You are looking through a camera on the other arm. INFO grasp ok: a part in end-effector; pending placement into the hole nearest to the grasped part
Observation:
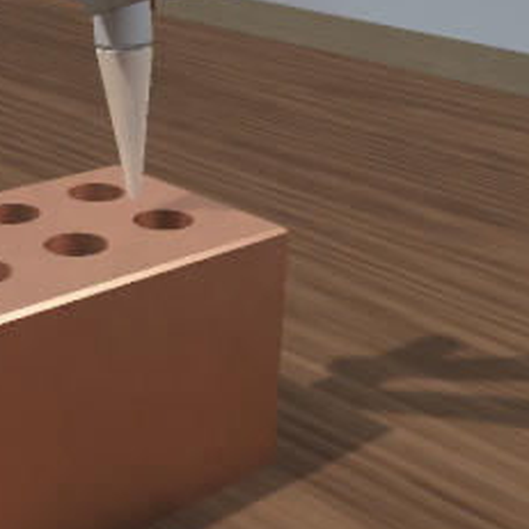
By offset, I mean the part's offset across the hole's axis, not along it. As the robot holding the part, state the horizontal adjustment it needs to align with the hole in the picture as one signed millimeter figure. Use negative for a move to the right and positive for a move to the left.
-4.6 mm

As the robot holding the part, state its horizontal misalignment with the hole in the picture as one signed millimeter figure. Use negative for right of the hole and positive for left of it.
+4.6 mm

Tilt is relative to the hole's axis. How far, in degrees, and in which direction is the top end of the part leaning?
4° to the left

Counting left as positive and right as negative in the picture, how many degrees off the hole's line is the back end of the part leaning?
4°

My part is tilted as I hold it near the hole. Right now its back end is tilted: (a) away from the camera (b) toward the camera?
a

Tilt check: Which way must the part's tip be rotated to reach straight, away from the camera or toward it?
The tip must be rotated 6° away from the camera.
